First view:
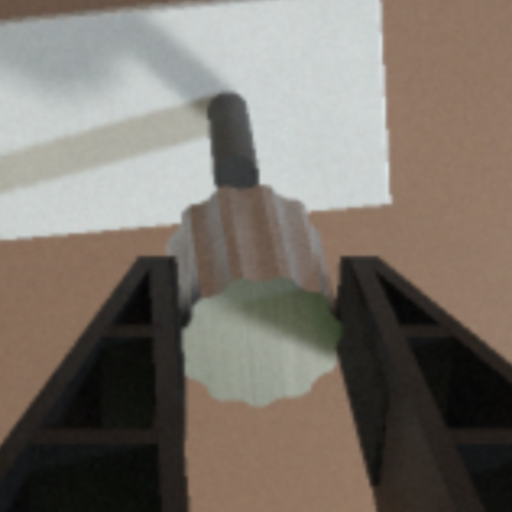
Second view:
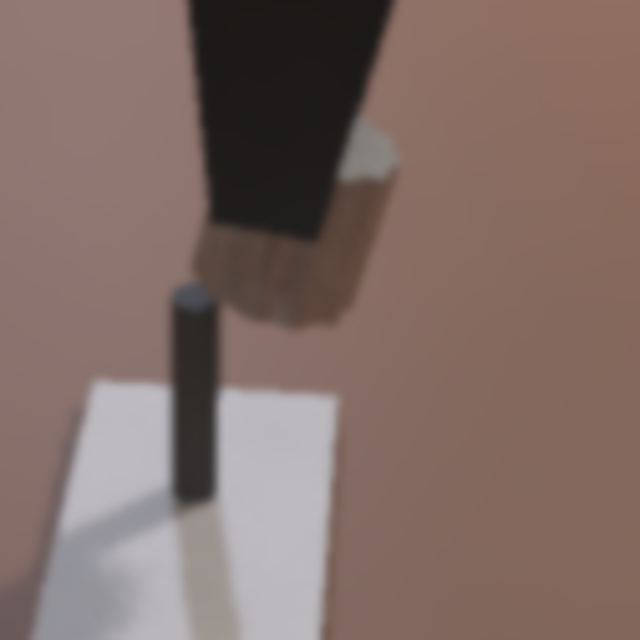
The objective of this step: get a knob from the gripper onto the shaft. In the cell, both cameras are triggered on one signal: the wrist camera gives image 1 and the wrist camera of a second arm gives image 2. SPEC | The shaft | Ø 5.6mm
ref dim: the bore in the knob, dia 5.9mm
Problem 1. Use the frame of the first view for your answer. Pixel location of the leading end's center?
(243, 247)
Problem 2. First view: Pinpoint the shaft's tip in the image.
(236, 177)
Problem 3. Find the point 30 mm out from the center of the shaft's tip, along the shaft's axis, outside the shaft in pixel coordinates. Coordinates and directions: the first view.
(249, 277)
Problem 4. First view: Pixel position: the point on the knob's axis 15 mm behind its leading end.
(257, 324)
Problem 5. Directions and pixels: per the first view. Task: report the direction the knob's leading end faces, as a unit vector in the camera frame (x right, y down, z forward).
[-0.04, -0.55, 0.83]
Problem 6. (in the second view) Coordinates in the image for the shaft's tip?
(196, 295)
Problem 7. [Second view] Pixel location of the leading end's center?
(271, 282)
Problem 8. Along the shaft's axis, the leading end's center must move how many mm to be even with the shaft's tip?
2.2 mm
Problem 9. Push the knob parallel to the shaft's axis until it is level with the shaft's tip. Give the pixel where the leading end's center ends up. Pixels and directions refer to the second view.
(271, 299)
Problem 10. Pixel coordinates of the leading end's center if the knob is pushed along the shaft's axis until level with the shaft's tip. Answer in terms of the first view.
(242, 240)
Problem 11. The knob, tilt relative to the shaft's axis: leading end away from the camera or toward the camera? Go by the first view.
toward
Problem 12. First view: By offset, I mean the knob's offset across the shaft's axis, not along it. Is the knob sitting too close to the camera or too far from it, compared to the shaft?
Too far
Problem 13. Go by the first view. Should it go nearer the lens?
Yes
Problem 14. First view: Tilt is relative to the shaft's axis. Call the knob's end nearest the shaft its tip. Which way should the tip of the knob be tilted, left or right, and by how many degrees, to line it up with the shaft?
Right, 1.9 degrees
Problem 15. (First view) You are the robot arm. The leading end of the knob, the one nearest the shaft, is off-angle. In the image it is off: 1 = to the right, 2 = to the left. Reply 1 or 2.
2
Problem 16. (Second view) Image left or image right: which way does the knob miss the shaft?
Image right
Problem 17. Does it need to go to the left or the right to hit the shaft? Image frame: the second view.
left
